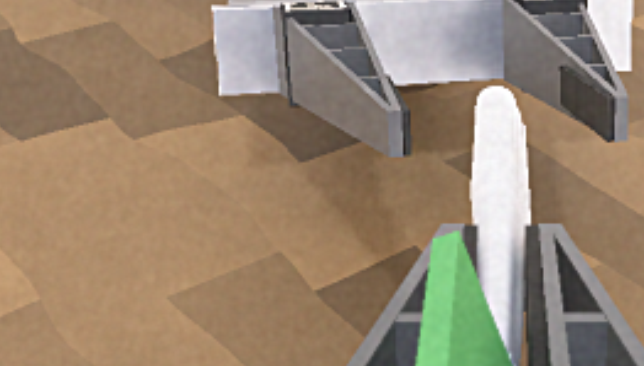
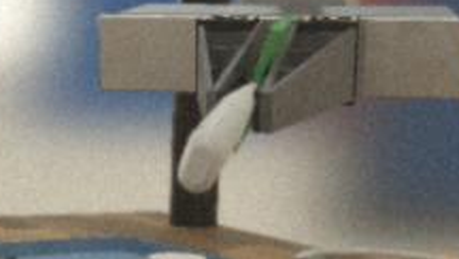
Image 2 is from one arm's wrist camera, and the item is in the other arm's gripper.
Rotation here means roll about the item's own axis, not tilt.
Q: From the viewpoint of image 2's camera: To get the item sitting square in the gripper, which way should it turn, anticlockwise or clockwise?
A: Anticlockwise
